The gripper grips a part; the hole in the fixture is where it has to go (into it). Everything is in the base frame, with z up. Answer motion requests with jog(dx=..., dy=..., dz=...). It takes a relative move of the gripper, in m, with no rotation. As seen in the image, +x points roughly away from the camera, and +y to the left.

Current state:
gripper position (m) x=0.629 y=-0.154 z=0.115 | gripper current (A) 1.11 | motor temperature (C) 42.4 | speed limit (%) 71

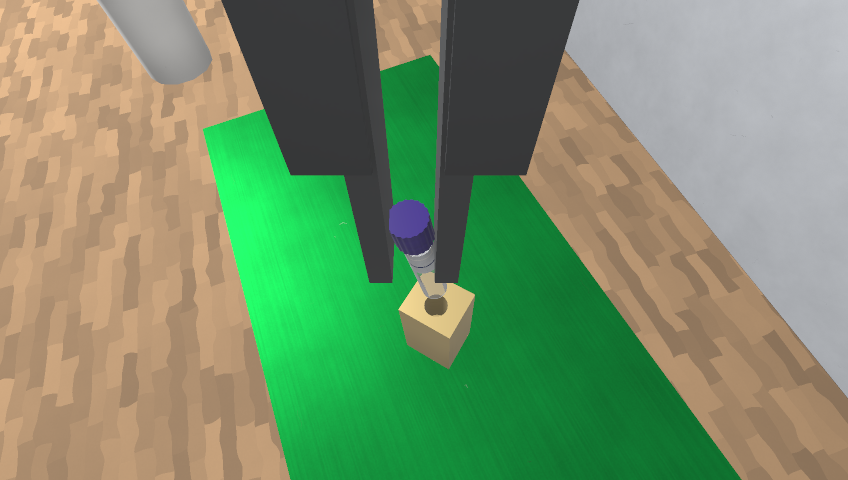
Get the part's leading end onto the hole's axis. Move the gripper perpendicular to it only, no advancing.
jog(dx=0.002, dy=0.000, dz=0.000)

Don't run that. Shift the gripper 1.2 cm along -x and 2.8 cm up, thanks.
jog(dx=-0.012, dy=0.000, dz=0.028)
